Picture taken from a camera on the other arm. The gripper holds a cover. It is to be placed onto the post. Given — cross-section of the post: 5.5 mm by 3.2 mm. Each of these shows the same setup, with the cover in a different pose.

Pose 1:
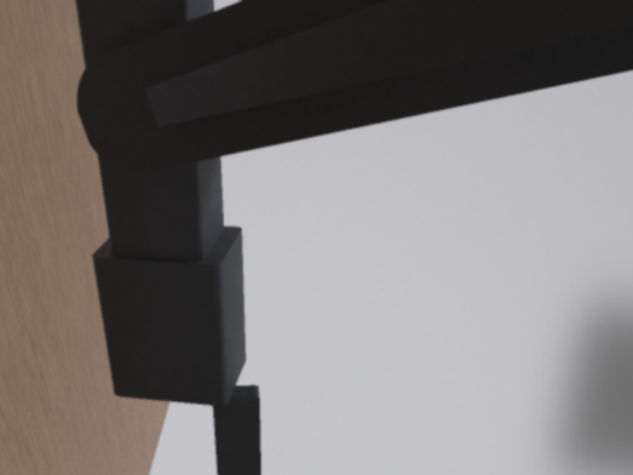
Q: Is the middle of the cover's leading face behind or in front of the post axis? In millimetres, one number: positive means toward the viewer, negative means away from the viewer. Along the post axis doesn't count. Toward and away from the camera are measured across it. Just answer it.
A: -3.4
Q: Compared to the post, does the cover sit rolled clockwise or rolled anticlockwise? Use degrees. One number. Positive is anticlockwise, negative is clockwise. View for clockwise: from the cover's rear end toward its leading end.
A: -14
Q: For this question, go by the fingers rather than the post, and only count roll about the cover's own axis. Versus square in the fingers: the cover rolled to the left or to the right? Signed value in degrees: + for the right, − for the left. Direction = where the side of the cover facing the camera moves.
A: +14
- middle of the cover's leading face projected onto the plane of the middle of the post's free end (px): (182, 379)
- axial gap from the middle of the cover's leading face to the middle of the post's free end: 0.1 mm

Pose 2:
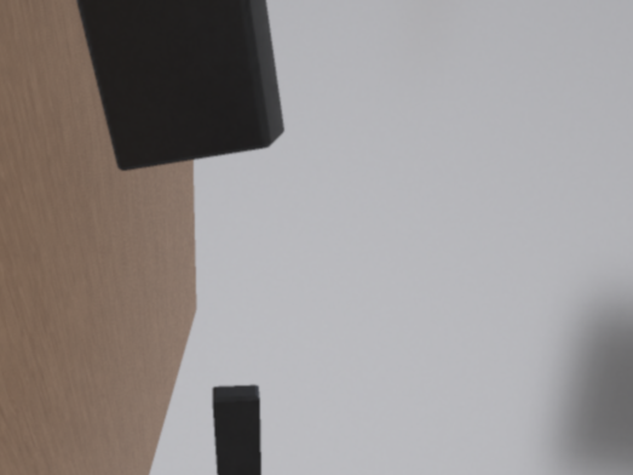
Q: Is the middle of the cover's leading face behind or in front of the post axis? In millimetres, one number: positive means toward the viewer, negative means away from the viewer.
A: +3.1
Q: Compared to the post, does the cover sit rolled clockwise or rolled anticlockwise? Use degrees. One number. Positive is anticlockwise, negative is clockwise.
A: -10
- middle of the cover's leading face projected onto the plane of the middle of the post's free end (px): (220, 406)
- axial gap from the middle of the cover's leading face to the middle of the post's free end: 27.5 mm

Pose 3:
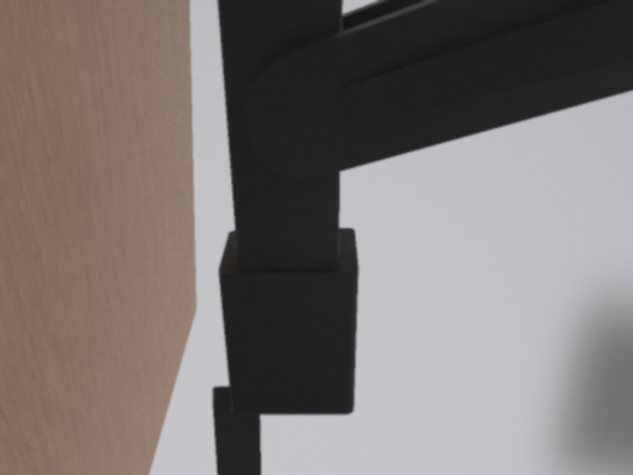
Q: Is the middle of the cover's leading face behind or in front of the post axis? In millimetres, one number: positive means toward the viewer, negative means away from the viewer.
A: +0.4
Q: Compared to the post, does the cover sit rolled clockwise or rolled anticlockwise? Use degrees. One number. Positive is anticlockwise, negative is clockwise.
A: -7
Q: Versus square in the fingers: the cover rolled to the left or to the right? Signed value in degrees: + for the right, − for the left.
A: 0
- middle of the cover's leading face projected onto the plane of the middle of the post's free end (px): (293, 392)
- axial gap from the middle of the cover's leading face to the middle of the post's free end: 0.5 mm

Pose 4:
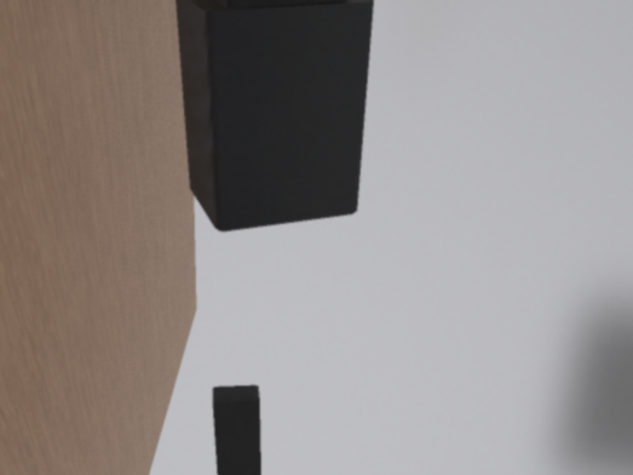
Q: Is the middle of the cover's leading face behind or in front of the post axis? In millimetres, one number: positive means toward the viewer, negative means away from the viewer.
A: +2.7
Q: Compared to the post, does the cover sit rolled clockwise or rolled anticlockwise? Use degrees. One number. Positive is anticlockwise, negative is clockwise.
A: +14
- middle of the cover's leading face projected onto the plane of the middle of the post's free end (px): (272, 402)
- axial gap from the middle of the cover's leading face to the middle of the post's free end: 22.8 mm

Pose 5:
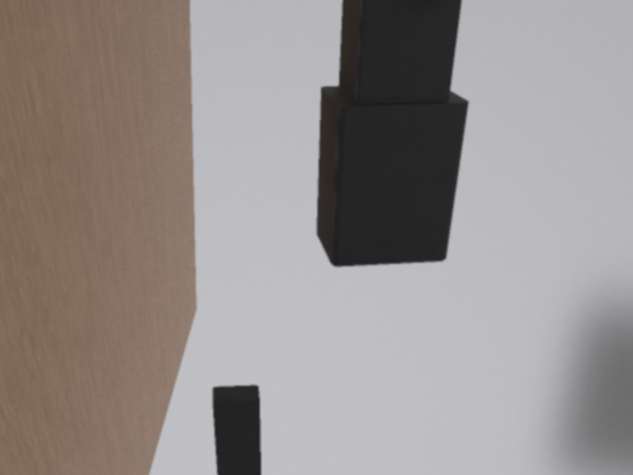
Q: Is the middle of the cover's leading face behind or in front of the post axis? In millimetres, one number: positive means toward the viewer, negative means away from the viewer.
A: -13.0
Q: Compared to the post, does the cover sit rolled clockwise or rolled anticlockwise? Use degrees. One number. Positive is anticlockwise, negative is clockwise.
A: +3
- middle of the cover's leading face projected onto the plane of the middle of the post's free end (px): (370, 341)
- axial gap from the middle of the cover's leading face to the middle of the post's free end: 12.6 mm

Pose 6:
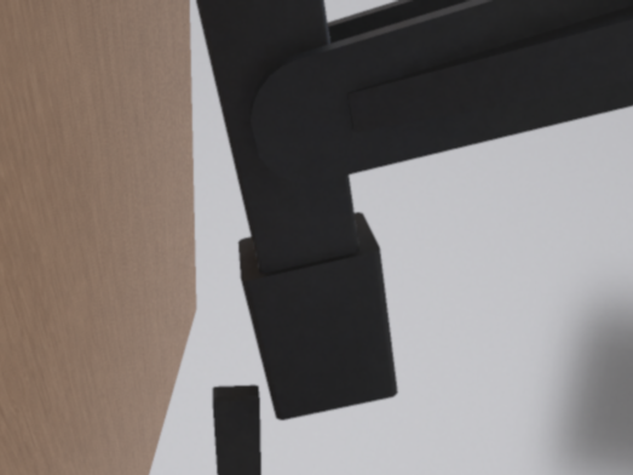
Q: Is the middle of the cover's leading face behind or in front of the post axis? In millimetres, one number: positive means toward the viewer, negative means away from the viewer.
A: +0.7
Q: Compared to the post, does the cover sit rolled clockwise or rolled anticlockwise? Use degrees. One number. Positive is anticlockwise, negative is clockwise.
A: 0
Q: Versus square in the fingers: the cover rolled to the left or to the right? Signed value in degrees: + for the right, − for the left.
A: 0
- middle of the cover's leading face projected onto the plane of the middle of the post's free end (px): (330, 394)
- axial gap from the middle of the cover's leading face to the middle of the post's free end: 1.5 mm

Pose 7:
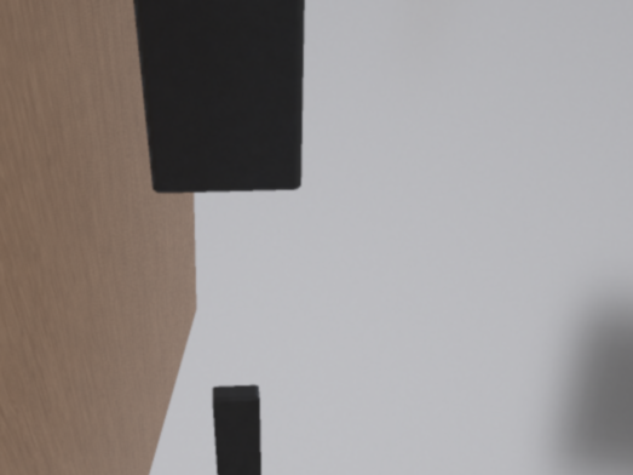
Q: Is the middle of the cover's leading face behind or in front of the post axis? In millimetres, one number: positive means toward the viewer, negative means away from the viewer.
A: 0.0
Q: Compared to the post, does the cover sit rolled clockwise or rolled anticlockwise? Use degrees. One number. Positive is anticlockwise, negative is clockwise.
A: 0
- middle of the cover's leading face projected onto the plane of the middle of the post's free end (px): (235, 390)
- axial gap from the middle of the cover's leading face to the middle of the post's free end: 24.5 mm
